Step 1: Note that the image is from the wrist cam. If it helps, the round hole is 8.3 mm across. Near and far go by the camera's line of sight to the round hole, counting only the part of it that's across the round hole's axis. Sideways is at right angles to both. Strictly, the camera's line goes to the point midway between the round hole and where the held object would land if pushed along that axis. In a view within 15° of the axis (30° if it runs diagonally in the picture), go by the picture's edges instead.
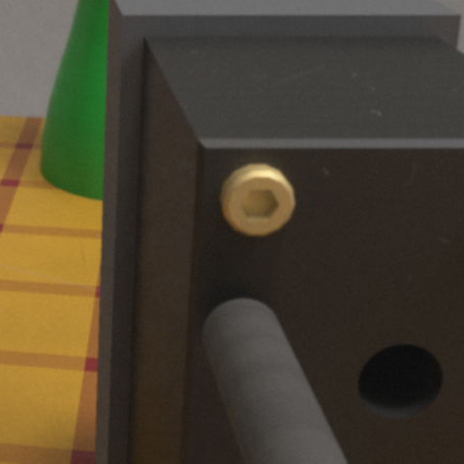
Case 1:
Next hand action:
Shift the grasped round peg 11.2 mm right and 13.8 mm to the far side. Then push it straight in.
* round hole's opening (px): (400, 381)
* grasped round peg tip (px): (240, 333)
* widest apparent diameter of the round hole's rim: 86 px
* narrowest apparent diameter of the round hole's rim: 72 px
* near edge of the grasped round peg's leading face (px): (223, 303)
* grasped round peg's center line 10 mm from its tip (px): (265, 392)
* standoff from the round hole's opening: 2.1 mm
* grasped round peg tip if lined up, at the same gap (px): (407, 393)
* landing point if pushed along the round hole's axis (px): (236, 322)
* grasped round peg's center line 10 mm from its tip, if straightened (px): (265, 391)
